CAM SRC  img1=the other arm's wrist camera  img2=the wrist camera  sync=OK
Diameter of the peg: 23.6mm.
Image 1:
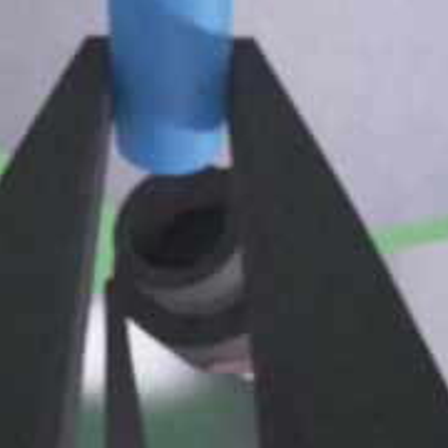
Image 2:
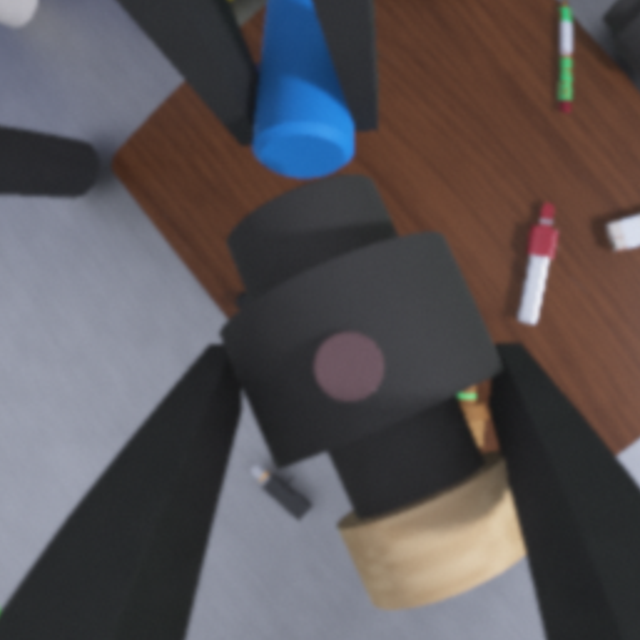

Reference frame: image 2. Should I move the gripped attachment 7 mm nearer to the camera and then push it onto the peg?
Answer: No. That move goes the wrong way. Swing the gripped attachment's rear end 25° to the left and 7° nearer to the camera, pivoting on its leading end. Move the gripped attachment 7 mm further from the camera. Then push it straight on.
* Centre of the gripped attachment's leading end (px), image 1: [177, 222]
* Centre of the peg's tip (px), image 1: [169, 143]
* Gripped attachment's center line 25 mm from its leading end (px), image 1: [211, 263]
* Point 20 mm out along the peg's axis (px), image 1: [169, 206]
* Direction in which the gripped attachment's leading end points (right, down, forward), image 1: [-0.36, -0.61, -0.70]
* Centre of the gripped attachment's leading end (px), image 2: [300, 214]
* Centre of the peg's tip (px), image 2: [302, 157]
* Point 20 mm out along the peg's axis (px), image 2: [299, 234]
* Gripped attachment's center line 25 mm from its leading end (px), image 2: [347, 321]
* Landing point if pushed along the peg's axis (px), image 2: [303, 141]
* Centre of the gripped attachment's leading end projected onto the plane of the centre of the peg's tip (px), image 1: [178, 164]
